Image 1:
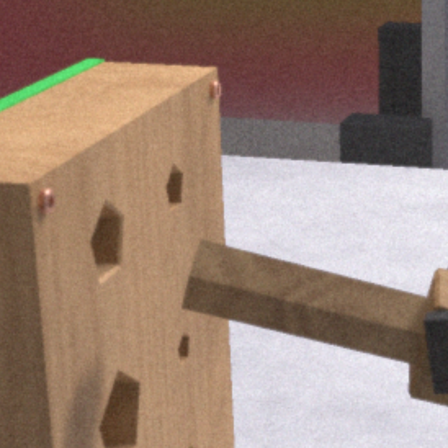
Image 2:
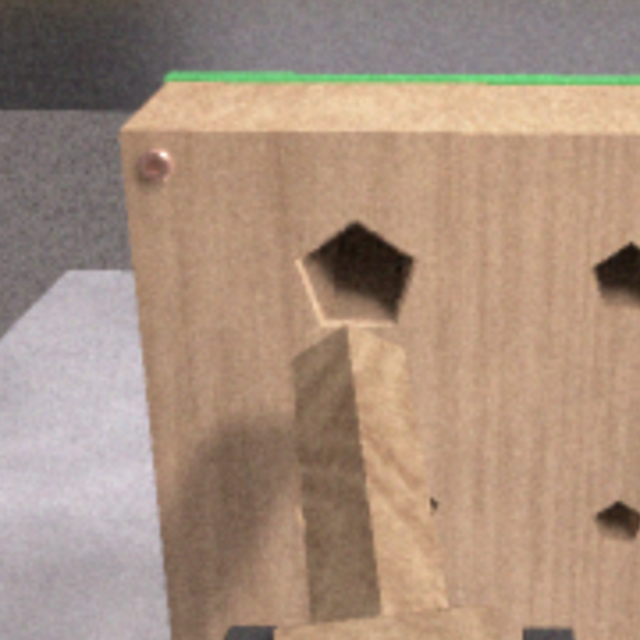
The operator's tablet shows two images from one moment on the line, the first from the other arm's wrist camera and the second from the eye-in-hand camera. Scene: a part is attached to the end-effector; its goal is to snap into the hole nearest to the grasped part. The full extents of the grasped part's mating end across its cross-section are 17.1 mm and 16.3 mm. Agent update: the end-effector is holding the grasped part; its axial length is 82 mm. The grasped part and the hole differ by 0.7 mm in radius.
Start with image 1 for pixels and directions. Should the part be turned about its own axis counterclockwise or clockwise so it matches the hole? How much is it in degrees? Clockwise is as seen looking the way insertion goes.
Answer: 0 degrees

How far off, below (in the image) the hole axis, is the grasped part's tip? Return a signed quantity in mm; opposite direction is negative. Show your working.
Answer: Leading end at (192, 272), hole at (108, 241)
Gap along the axis ≈ 19.7 mm
Pushed straight in, it lands at (111, 268)
Its miss has a component of 27.0 px down in the image
Scale that way ≈ 4.18 px/mm
Offset = 27.0 / 4.18 = 6.5 mm
Final answer: 6.5

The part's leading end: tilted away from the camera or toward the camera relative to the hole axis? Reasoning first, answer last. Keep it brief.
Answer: If it were straight, the part would be seen about 71° from end-on
It's seen about 87° from end-on
Its tail end leans 87 - 71 = 16° away from the camera, so its leading end points toward the camera
Final answer: toward

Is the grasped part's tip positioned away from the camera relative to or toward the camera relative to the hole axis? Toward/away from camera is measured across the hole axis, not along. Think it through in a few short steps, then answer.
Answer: Image 1: leading end at (192, 272), hole at (108, 241)
Image 2: leading end at (348, 367), hole at (357, 278)
Let g be the gap along the axis, d the offset away from image 1's camera, and s the offset downward in image 1
s ≈ 6.5 mm
In image 1 it looks 19.3 mm out along the axis: 0.93 g + 0.37 d = 19.3
In image 2 it looks 2.3 mm across the axis (right is positive): 1.0 d - 0.08 s = 2.3
Solving: g = 19.6 mm, d = 2.8 mm
Final answer: away

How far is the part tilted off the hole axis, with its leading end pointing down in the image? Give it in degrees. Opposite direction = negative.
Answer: -12

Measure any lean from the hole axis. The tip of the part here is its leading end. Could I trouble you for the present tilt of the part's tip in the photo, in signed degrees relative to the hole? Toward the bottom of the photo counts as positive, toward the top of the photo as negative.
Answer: -12°

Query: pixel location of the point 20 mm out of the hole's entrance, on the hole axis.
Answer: (191, 245)

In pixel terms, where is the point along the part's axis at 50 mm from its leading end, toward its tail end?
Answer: (394, 323)

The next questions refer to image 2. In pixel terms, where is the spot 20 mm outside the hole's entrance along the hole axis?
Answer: (344, 326)

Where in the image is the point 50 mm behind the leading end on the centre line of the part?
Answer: (380, 630)

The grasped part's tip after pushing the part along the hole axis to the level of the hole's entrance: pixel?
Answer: (361, 317)
